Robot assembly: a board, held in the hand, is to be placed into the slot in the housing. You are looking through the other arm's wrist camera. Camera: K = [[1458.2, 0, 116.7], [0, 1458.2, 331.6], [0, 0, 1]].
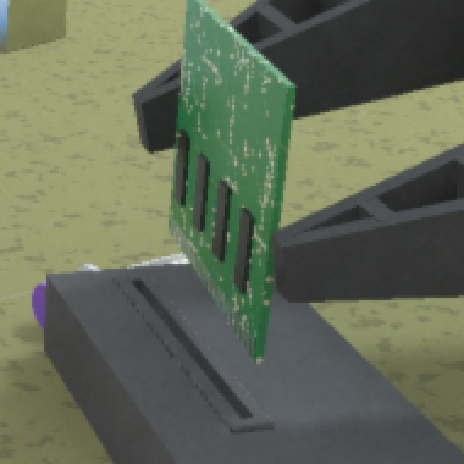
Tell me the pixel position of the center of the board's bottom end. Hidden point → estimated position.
[211, 291]

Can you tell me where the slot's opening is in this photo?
[186, 342]

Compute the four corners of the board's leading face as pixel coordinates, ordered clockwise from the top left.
[169, 232], [176, 232], [261, 360], [253, 361]

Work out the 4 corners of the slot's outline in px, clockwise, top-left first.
[130, 280], [141, 279], [254, 417], [241, 418]

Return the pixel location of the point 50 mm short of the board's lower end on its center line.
[235, 42]

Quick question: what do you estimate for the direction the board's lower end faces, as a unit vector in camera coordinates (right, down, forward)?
[-0.06, 0.89, 0.45]

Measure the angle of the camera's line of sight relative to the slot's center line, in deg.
64.0°

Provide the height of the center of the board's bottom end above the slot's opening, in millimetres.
8.6 mm

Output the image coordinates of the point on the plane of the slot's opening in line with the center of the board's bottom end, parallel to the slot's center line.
[208, 330]

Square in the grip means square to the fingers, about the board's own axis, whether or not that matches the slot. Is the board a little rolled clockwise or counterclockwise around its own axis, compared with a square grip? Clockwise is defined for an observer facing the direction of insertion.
Clockwise

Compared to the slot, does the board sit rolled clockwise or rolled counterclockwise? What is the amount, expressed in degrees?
Clockwise, 5.2°

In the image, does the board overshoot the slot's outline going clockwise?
Yes.

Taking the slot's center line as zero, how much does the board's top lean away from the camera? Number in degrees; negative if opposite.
-1.0

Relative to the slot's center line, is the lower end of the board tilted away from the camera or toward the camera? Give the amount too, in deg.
Away, 1.0°

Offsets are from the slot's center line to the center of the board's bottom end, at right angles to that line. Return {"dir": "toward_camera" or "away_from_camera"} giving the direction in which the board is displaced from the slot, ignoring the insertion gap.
{"dir": "away_from_camera"}
